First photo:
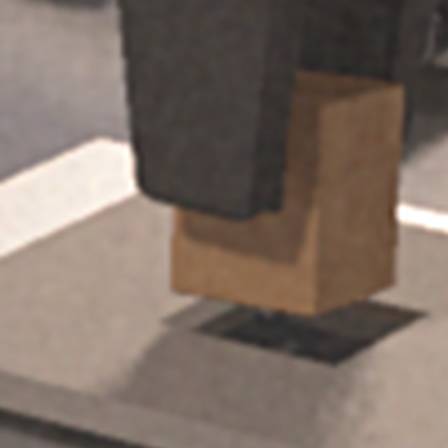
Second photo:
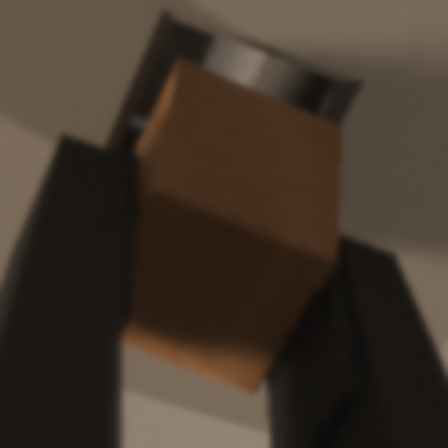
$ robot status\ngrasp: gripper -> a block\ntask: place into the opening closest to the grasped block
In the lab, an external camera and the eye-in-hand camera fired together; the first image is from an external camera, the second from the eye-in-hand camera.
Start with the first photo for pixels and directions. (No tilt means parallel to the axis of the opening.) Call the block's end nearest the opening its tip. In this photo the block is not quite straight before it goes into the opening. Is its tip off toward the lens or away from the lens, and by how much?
Toward the lens, 6°
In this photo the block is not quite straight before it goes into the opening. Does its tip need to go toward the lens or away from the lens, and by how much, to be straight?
Away from the lens, 6°
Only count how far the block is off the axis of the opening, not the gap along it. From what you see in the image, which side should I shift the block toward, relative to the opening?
The right
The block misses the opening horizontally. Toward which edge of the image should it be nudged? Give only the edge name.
right
